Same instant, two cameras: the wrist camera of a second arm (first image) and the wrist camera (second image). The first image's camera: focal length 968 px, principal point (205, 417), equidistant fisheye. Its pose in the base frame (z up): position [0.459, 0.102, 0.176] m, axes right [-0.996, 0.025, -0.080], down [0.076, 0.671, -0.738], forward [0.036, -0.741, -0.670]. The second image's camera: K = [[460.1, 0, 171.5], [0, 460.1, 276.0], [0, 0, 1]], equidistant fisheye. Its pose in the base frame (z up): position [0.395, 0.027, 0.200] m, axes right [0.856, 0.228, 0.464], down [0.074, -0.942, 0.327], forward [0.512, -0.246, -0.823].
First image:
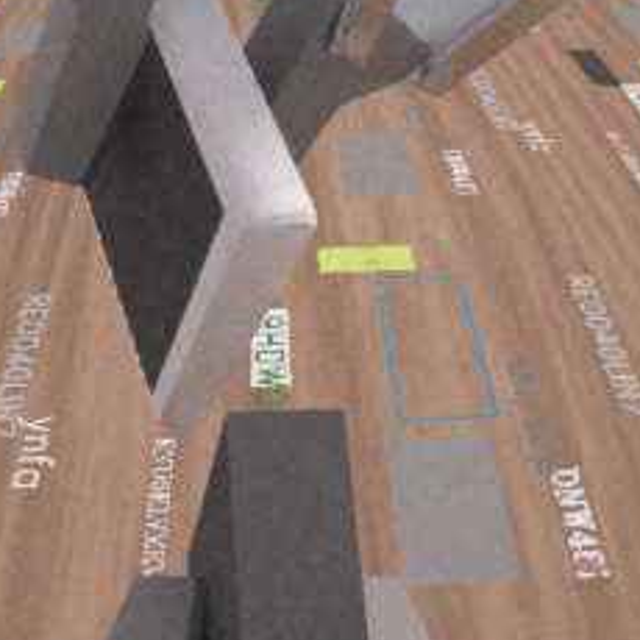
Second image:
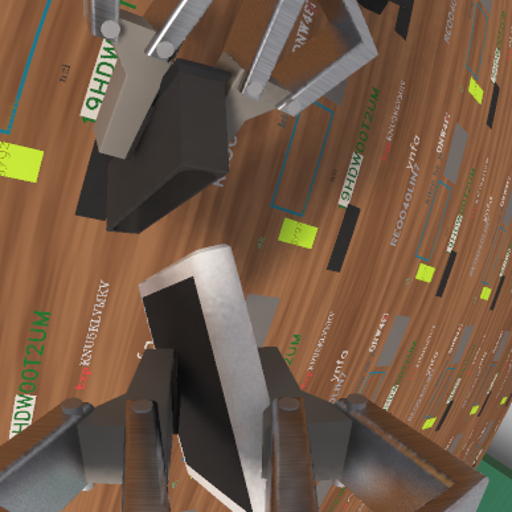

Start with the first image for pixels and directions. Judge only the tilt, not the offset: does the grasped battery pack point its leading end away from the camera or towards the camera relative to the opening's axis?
away
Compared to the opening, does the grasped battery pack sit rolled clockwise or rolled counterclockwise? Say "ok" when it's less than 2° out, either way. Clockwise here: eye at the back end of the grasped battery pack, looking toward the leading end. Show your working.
Across its leading end, its midline runs from (199, 351) to (252, 340)
Matched to the opening, that would run from (199, 353) to (252, 338)
So it's rolled about 7° counterclockwise
So: counterclockwise
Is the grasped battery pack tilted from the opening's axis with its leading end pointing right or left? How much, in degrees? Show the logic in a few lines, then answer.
Leading end at (226, 345)
30 mm back along its center line: (161, 170)
If it were straight, that would be at (212, 167)
The difference has a component of 50.6 px left
At about 6.68 px/mm, that's 50.6 / 6.68 = 7.6 mm
Its back end leans asin(7.6 / 30) = 15° that way, so its leading end points right
So: right, 15°
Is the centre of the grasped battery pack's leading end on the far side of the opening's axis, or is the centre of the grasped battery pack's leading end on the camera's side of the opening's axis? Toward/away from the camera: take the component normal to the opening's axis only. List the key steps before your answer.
The first image: leading end at (226, 345), opening at (247, 497)
The second image: leading end at (174, 267), opening at (155, 207)
Let g be the gap along the axis, d the offset away from the first image's camera, and s the offset to the right in the first image
s ≈ -1.4 mm
In the first image it looks 20.8 mm out along the axis: 0.96 g - 0.28 d = 20.8
In the second image it looks 16.4 mm out along the axis: 0.95 g + 0.26 d - 0.14 s = 16.4
Solving: g = 19.3 mm, d = -8.2 mm
So: camera's side
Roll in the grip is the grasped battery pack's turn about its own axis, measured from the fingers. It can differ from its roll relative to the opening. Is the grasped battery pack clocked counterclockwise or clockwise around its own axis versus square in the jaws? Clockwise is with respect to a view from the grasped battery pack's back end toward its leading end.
clockwise
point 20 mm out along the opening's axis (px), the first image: (237, 364)
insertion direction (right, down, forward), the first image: [0.06, 0.93, -0.36]
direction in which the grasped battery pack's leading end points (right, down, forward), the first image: [0.31, 0.90, -0.30]
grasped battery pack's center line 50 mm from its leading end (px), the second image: (218, 439)
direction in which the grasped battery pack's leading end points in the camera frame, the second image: [-0.25, -0.97, 0.06]
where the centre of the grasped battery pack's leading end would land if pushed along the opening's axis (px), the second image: (173, 200)
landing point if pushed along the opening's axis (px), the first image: (236, 480)
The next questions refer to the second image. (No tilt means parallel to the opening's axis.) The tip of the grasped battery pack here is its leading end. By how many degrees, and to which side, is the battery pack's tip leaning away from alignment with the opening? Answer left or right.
14 degrees, left
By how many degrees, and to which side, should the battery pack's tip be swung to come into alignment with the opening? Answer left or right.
14 degrees, right
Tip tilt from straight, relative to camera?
5° toward the camera.
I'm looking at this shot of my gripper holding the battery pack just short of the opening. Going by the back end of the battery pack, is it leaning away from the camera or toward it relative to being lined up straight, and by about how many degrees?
Away from the camera, 5°
